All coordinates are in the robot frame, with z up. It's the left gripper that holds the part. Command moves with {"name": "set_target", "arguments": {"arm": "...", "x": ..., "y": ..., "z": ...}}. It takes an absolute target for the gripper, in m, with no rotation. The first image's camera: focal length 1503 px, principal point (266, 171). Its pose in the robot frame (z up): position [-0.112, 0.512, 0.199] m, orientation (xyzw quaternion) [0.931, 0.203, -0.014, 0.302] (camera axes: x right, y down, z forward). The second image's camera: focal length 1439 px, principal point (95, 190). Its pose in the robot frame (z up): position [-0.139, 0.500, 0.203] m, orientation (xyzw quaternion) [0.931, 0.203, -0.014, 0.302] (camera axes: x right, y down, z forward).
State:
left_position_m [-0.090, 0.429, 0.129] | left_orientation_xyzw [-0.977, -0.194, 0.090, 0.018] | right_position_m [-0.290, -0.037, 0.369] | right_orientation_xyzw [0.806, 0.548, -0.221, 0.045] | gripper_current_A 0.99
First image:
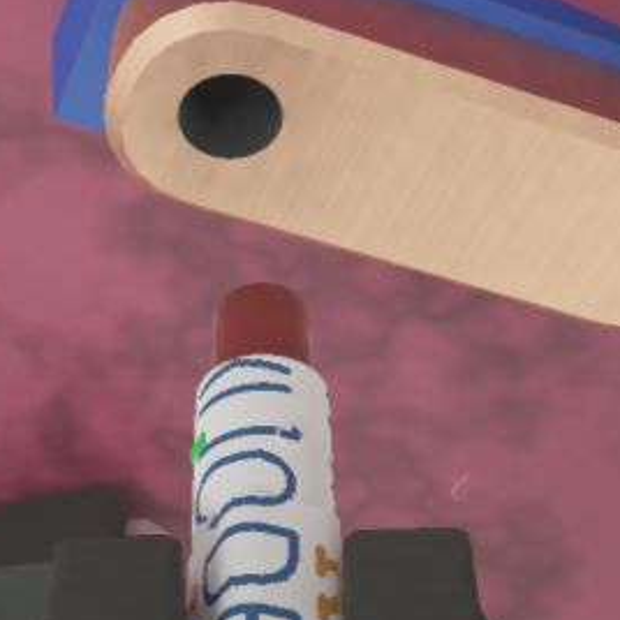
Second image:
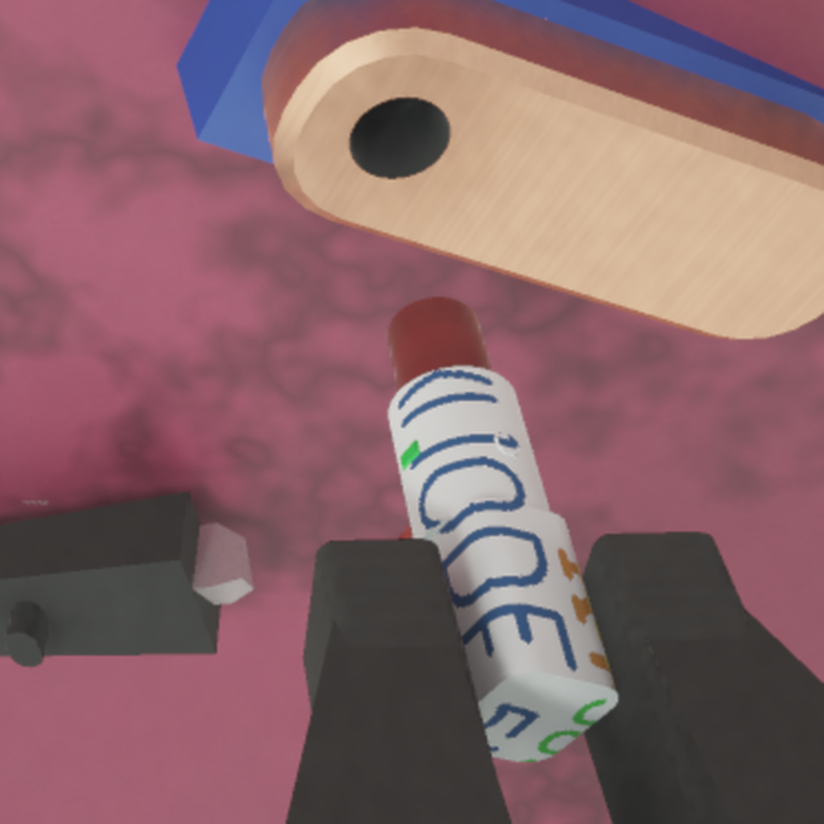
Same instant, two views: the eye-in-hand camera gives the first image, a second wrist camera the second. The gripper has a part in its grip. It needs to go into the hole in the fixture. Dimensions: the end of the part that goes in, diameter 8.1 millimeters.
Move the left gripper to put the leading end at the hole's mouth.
{"name": "set_target", "arguments": {"arm": "left", "x": -0.099, "y": 0.440, "z": 0.120}}
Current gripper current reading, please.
0.99 A
